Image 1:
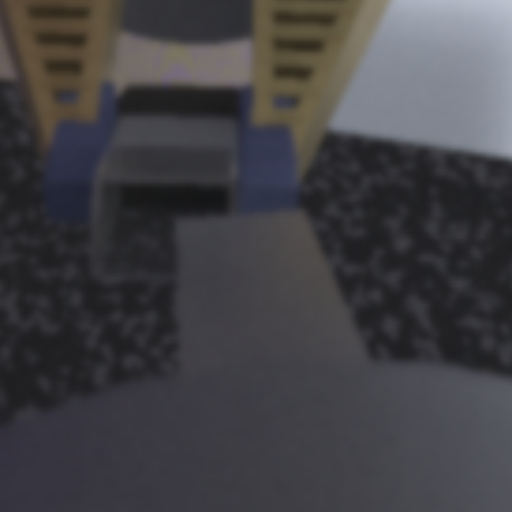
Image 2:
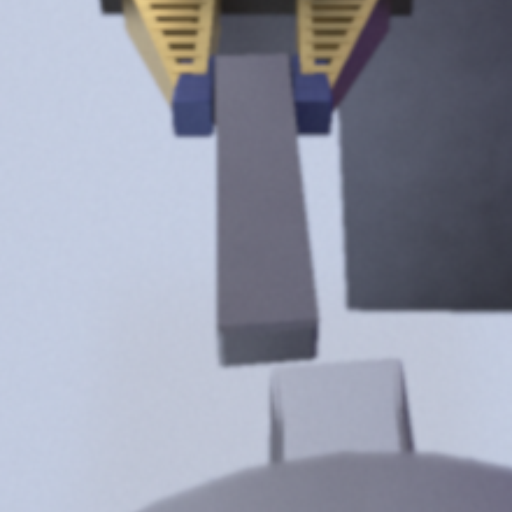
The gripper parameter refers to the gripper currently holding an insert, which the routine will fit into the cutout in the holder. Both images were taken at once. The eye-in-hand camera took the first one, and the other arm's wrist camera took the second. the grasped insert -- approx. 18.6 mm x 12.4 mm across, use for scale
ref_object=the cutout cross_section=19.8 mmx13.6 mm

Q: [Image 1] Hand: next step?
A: Swing the insert's rear end 3 deg left and 5 deg away from the camera, pivoting on its tip. Turn it 5 deg clockwise, as seen from its rear end. Move the insert 12.1 mm left. Then push it straight in.
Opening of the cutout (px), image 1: (163, 228)
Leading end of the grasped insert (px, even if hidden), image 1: (242, 257)
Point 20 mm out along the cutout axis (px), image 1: (154, 276)
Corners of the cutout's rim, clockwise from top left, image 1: (101, 181), (229, 184), (227, 275), (98, 272)
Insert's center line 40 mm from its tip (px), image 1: (262, 351)
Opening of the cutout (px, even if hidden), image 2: (337, 391)
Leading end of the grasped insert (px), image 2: (268, 348)
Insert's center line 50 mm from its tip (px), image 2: (256, 154)
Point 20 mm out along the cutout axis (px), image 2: (331, 297)
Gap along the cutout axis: 10.2 mm
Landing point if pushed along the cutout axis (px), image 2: (268, 399)
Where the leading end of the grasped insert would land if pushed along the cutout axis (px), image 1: (242, 234)
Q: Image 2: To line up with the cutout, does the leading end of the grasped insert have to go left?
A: No
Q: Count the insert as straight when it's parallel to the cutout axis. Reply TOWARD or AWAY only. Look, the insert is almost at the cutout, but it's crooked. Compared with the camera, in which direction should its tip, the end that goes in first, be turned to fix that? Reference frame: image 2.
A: TOWARD
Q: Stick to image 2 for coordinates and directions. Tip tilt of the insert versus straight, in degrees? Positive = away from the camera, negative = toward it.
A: +4°
